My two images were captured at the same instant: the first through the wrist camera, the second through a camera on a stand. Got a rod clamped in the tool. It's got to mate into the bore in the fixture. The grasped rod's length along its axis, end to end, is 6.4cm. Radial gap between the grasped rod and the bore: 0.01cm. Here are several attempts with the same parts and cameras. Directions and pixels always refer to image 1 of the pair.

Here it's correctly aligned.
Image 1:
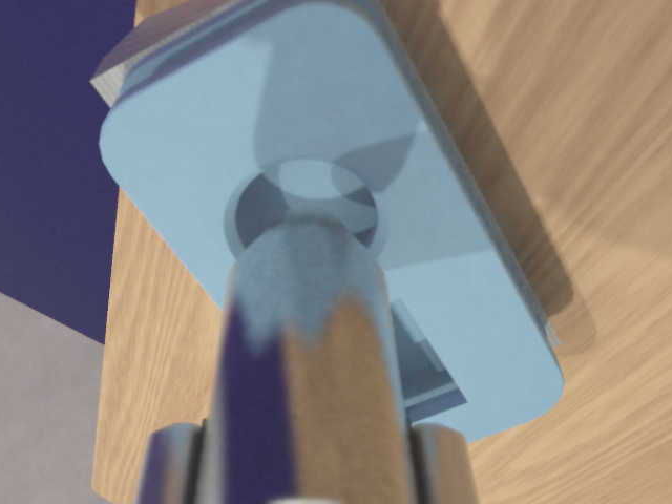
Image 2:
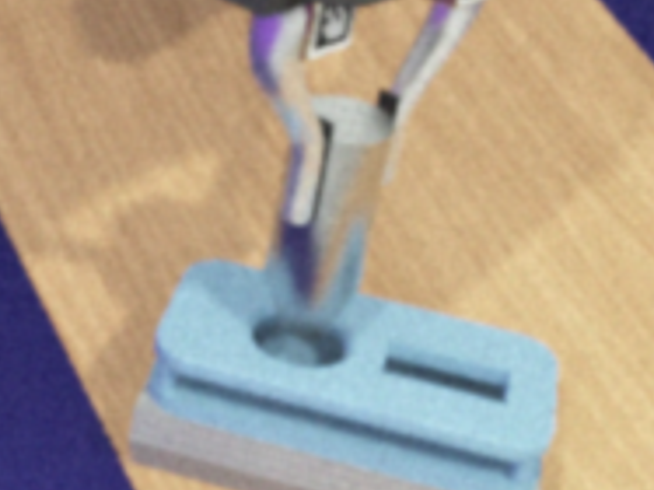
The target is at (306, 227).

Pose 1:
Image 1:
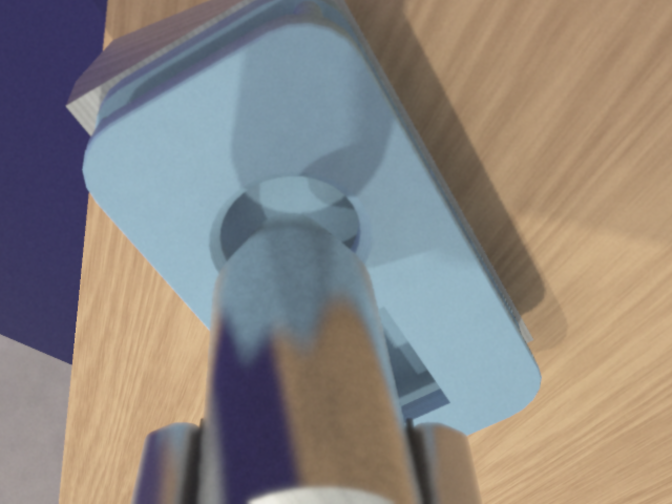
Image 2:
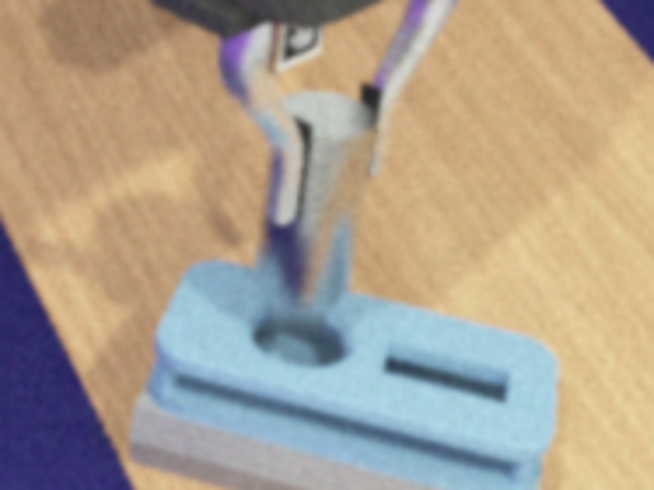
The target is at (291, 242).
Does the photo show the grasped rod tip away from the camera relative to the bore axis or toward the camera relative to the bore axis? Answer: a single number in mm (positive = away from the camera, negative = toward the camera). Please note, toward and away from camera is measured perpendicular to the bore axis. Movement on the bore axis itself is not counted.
-2.0
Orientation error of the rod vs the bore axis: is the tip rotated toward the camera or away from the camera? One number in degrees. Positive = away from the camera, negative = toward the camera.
2.4
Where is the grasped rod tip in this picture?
(289, 246)

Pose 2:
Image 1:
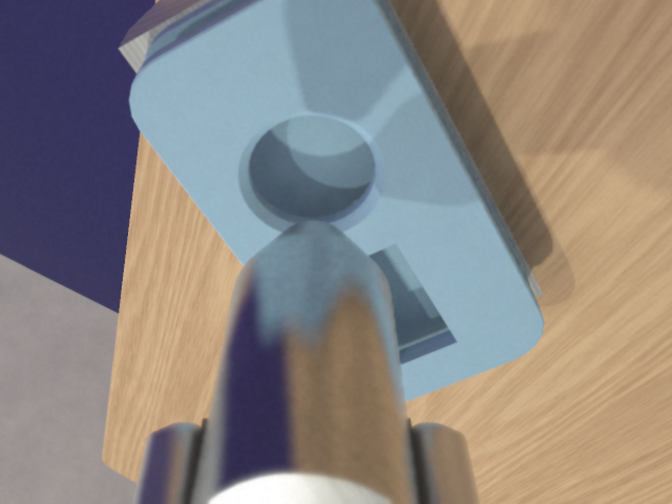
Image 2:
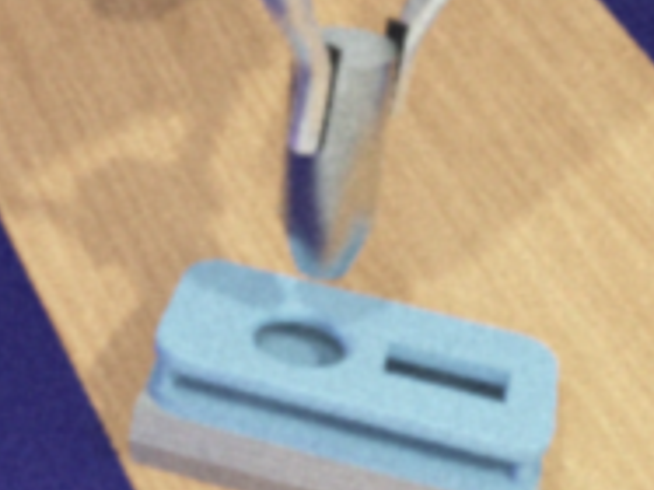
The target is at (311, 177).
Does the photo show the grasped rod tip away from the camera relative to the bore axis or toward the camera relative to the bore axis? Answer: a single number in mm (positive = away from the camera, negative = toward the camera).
2.3
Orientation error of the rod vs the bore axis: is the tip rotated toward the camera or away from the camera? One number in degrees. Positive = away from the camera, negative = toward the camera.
4.9
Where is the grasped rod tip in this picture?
(313, 254)

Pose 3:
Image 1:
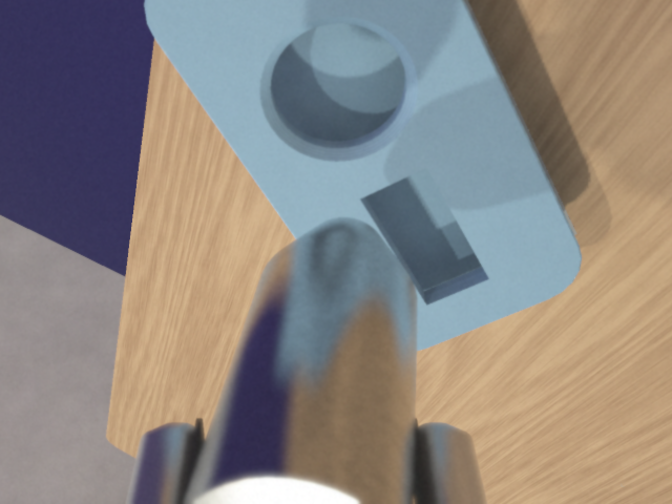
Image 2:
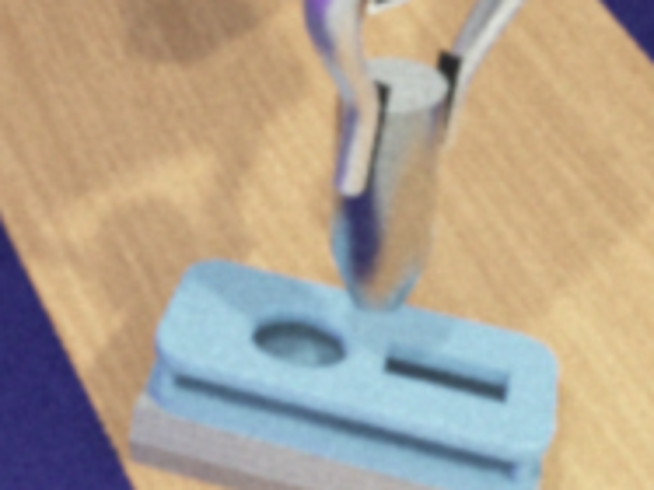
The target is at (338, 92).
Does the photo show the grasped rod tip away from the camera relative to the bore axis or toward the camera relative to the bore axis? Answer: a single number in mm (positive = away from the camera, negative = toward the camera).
20.6
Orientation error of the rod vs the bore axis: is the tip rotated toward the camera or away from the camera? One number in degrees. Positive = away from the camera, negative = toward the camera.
4.2
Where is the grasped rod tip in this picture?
(345, 251)

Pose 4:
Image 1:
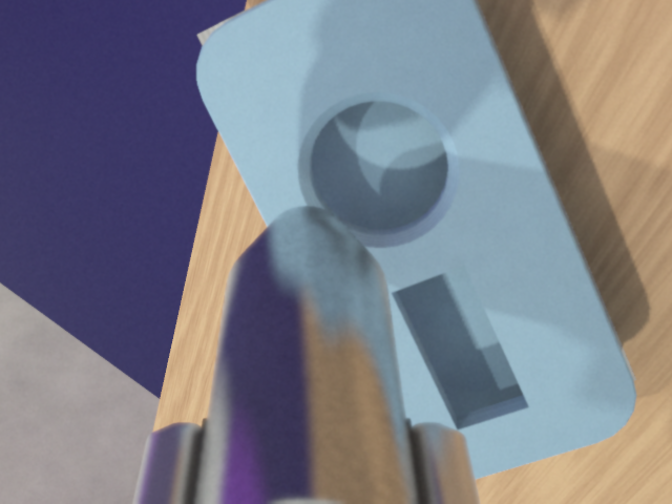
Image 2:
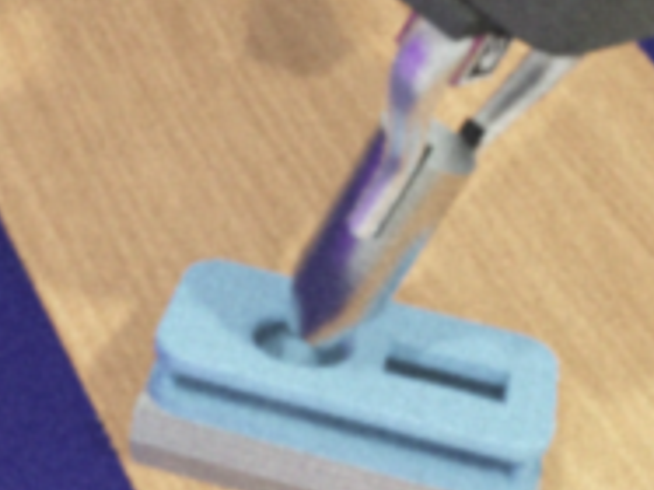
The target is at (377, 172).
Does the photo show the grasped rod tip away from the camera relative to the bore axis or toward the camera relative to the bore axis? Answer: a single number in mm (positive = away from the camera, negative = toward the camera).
12.6
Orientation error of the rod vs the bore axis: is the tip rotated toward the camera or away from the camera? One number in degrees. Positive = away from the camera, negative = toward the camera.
-11.9
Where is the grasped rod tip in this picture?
(306, 239)
